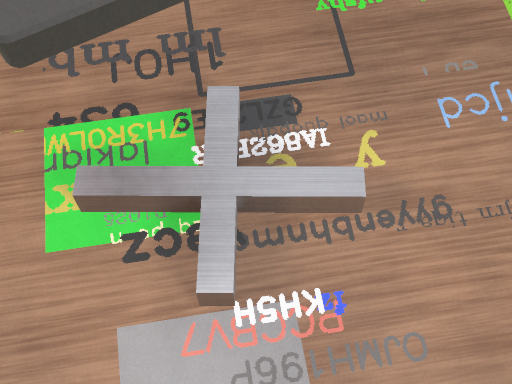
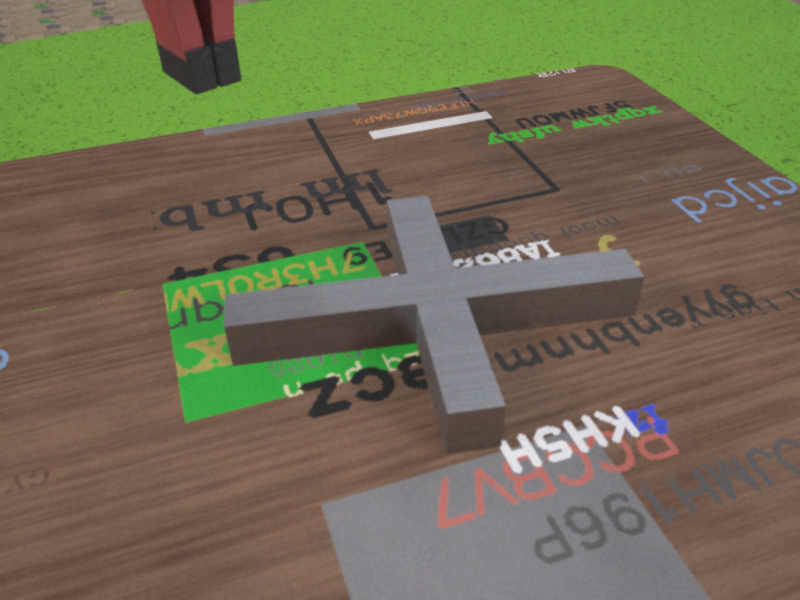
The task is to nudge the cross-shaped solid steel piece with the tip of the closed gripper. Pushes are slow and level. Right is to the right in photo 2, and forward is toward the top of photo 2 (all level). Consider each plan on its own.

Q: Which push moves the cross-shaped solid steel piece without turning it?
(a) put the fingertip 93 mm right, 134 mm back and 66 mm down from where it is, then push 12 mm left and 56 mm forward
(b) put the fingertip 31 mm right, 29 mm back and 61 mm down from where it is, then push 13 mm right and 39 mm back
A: (a)

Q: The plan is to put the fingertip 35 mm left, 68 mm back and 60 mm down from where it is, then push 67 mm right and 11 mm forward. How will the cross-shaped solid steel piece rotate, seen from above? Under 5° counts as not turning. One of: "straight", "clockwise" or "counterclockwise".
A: straight

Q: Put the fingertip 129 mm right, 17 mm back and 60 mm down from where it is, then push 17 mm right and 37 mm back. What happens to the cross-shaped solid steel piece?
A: It slides, and turns clockwise by about 25° (seen from above).

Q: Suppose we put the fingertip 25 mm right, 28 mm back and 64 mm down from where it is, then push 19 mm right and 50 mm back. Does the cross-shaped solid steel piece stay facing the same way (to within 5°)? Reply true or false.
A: false

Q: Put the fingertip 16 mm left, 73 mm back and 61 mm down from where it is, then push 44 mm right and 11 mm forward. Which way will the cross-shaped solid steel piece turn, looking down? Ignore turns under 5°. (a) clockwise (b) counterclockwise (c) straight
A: c

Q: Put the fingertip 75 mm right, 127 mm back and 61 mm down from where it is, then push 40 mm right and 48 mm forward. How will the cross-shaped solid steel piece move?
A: It slides, and turns counterclockwise by about 35° (seen from above).

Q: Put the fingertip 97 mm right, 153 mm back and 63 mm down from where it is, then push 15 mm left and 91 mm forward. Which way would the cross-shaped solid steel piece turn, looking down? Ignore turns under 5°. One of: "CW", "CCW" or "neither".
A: neither

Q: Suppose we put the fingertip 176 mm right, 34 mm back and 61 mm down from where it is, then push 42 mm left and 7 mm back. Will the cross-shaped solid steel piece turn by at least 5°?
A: No.
